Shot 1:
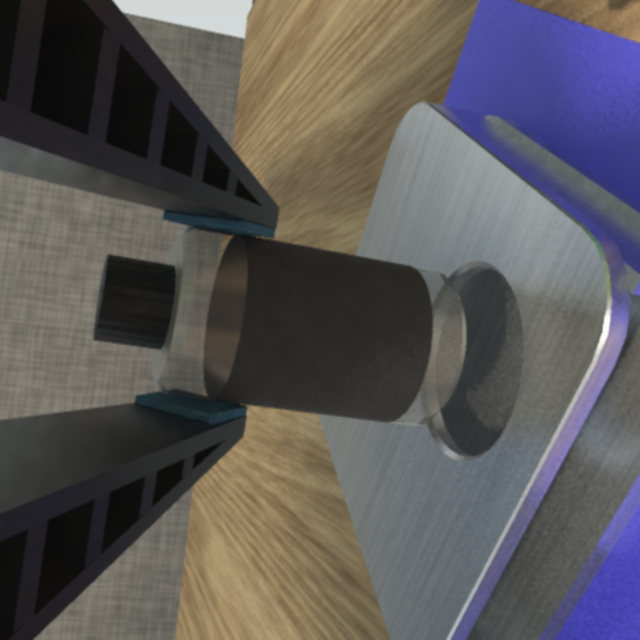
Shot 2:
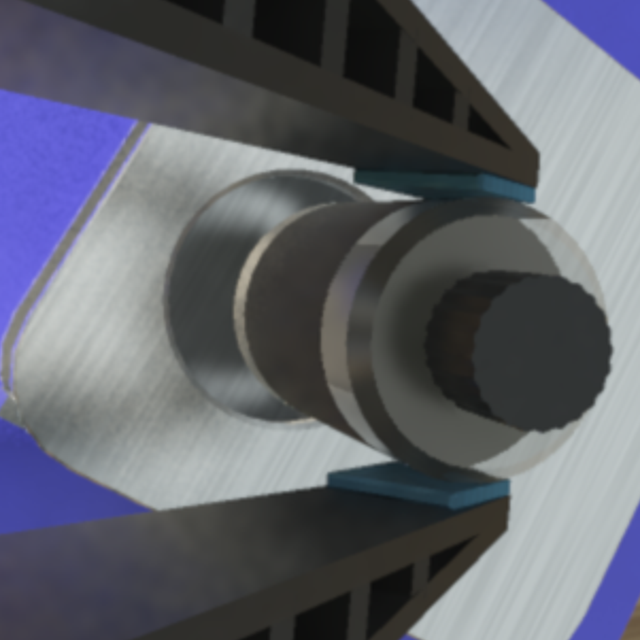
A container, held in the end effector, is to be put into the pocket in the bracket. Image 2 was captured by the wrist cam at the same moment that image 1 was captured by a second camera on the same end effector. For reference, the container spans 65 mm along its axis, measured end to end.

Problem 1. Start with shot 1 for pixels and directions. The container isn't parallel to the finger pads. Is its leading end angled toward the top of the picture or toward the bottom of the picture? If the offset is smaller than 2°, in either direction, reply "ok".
ok

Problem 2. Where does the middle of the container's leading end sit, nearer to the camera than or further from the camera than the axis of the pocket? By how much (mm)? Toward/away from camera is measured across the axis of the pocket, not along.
further, 4 mm

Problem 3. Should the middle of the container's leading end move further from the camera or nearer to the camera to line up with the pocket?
nearer

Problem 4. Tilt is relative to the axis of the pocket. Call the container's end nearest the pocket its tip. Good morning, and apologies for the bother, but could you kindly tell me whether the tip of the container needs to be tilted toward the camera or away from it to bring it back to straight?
Toward

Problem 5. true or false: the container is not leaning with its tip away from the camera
false

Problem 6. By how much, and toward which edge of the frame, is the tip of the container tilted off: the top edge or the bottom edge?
1.8° toward the bottom edge
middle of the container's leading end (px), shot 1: (429, 348)
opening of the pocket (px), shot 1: (464, 359)
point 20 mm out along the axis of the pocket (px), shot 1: (369, 348)
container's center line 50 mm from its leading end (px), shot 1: (184, 310)
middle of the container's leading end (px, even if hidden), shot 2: (337, 309)
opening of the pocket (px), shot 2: (297, 300)
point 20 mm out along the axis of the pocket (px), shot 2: (342, 304)
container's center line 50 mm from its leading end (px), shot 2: (479, 339)
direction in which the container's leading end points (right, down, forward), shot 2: [-0.45, -0.05, 0.89]
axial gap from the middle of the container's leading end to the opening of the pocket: 6 mm
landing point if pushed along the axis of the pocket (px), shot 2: (324, 308)
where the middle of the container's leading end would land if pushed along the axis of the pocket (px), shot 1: (454, 351)

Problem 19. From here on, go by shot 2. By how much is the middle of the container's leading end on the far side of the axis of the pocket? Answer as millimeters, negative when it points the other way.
+4
